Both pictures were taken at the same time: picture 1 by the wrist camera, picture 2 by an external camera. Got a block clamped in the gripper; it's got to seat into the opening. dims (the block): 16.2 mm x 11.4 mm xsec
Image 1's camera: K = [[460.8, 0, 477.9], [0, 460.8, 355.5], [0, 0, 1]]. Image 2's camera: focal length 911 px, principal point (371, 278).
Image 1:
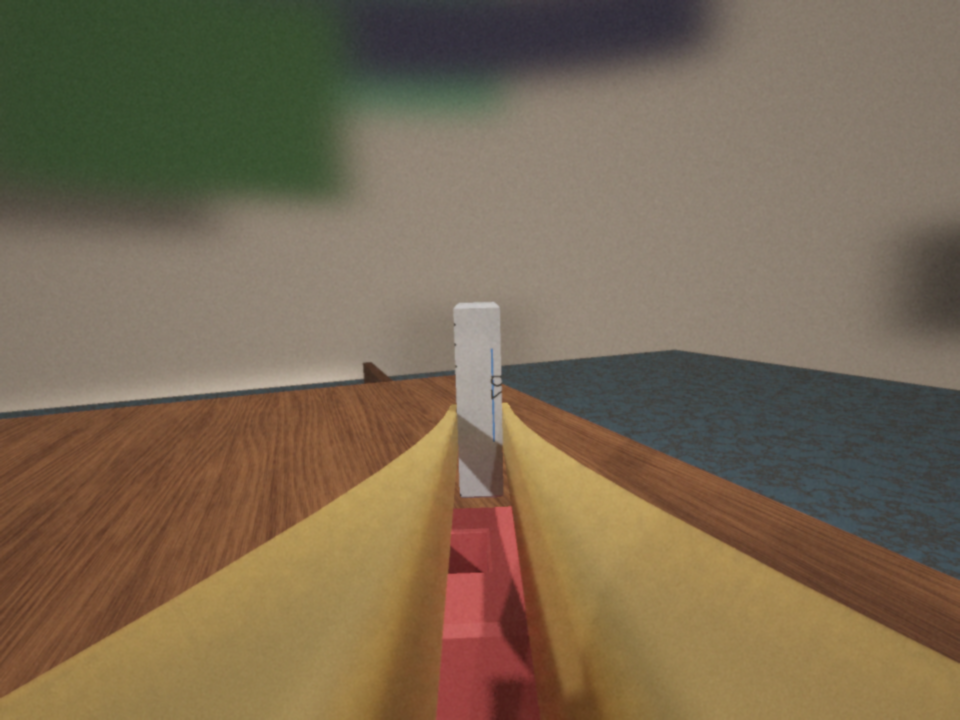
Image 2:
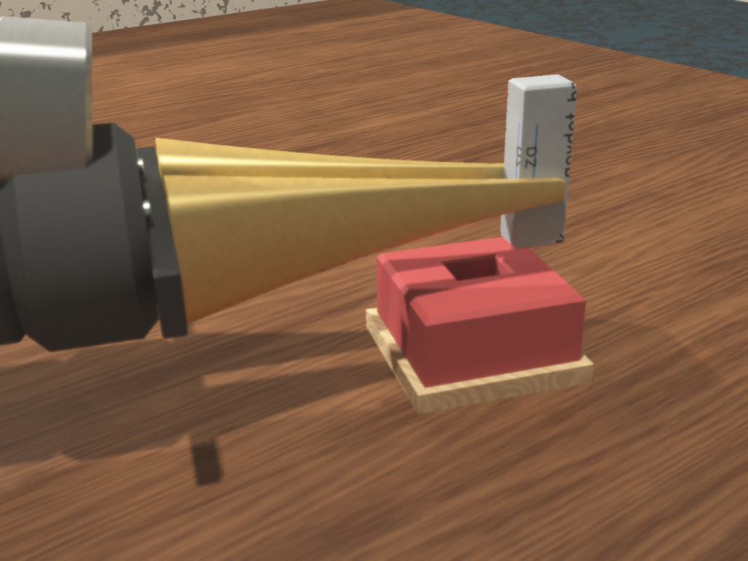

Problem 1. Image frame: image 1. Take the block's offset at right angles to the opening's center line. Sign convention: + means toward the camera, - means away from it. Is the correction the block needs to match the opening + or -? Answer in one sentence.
The correction is +.
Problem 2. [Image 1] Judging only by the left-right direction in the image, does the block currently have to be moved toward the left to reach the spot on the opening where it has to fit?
Yes
